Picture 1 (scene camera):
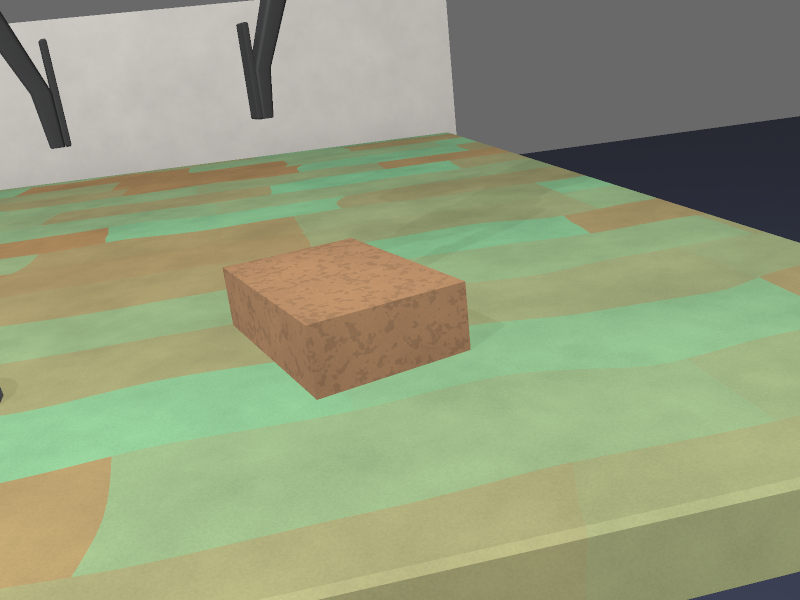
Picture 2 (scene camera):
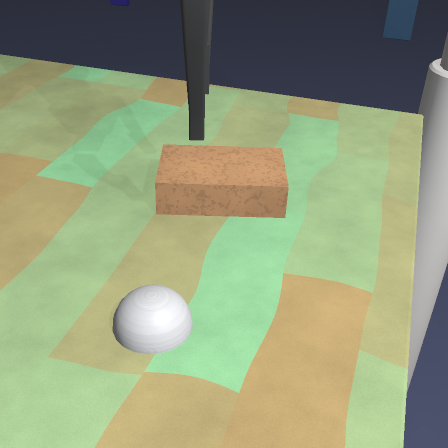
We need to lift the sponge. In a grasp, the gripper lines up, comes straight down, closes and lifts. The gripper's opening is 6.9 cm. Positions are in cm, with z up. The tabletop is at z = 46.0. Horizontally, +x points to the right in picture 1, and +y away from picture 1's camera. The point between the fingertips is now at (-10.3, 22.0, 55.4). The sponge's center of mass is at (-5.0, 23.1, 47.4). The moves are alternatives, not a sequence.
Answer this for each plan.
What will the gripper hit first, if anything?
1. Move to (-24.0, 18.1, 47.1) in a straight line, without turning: The dome
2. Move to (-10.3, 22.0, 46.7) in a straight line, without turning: The sponge
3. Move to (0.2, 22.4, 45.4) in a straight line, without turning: The sponge
